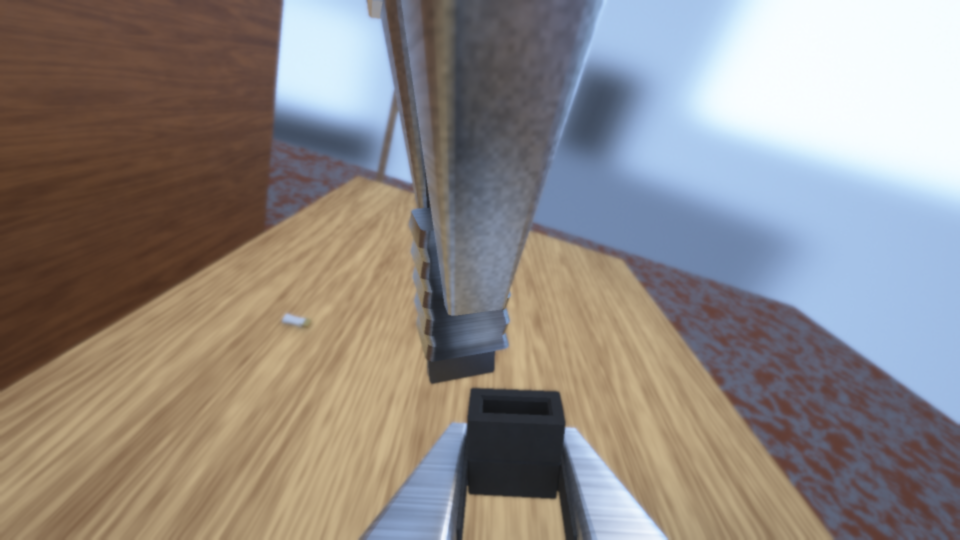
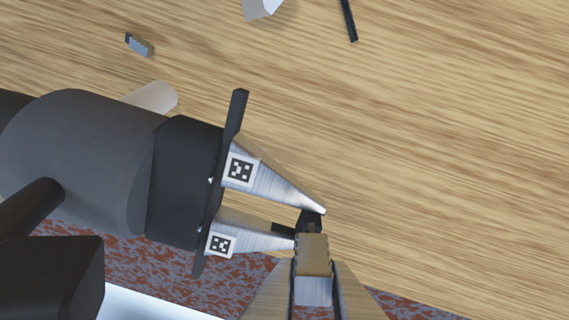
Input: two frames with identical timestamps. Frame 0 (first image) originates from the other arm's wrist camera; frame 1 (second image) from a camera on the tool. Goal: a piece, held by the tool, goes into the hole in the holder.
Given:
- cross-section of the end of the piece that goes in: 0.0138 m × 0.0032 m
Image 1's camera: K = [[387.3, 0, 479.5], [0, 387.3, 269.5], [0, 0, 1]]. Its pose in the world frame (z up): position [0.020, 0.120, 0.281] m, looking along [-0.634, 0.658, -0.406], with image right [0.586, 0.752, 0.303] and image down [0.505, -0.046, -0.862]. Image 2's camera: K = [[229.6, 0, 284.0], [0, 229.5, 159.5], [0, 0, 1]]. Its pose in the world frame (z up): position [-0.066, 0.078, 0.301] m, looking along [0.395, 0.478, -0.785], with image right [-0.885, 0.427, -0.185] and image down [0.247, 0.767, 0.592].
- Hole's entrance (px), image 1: [515, 405]
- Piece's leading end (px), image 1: [461, 373]
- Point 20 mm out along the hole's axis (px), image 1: [519, 328]
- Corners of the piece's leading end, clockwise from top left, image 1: [428, 375], [488, 364], [493, 372], [431, 384]
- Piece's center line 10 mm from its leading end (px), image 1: [460, 333]
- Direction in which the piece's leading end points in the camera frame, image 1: [0.00, 0.92, 0.40]
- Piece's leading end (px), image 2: [311, 233]
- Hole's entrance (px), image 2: [307, 239]
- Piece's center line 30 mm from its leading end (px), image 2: [312, 283]
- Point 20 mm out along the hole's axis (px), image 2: [307, 266]
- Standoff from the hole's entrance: 9.9 mm
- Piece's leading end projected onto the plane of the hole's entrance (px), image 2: [310, 222]
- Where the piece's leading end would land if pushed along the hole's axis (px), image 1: [461, 410]

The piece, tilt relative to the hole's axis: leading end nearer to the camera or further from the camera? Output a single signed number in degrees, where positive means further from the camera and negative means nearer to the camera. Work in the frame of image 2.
0

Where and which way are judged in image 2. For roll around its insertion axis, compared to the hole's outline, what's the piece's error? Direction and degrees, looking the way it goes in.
Counterclockwise 20°

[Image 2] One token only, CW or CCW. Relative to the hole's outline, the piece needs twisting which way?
CW

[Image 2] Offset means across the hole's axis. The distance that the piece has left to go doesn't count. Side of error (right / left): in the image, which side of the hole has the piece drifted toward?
Right

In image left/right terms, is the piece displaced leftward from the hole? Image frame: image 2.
No

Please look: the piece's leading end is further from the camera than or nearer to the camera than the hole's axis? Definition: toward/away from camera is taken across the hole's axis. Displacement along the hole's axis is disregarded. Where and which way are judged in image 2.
Nearer

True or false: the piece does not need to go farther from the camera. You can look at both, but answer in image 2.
False
